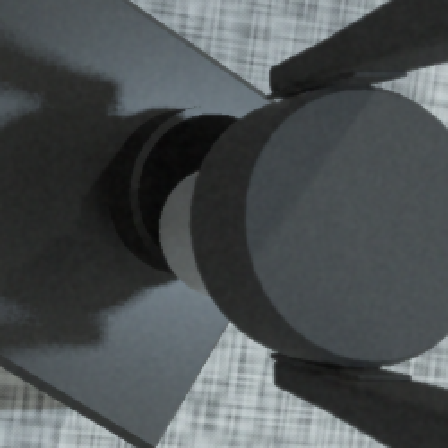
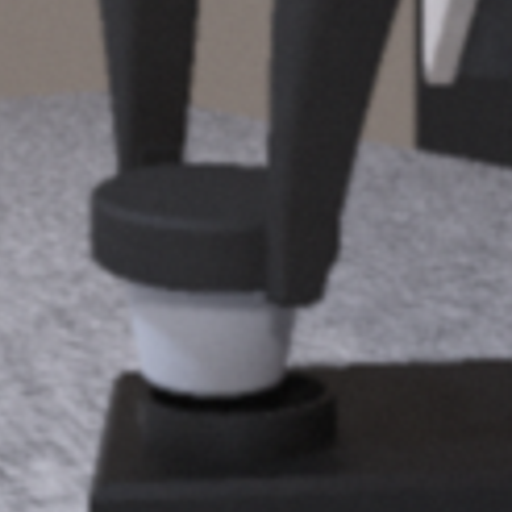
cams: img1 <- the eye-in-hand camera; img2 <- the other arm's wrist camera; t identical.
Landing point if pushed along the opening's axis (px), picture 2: [214, 382]
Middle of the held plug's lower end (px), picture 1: [220, 232]
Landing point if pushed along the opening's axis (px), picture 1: [211, 231]
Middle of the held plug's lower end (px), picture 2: [213, 368]

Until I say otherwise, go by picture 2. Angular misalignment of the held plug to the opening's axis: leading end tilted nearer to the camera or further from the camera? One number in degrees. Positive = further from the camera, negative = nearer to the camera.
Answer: +6
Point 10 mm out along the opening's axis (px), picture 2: [235, 323]
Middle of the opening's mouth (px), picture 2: [238, 391]
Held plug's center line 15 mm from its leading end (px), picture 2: [214, 269]
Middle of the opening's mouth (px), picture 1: [212, 192]
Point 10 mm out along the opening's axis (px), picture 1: [257, 193]
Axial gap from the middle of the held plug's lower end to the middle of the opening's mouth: 2 mm
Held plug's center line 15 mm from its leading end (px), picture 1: [295, 228]

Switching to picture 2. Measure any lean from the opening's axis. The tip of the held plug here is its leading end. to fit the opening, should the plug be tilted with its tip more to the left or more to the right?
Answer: right

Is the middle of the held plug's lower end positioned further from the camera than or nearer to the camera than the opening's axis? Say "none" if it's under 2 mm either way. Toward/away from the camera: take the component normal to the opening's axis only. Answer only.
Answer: Further

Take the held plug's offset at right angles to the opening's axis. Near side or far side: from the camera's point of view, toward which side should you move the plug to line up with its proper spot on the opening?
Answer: Near side
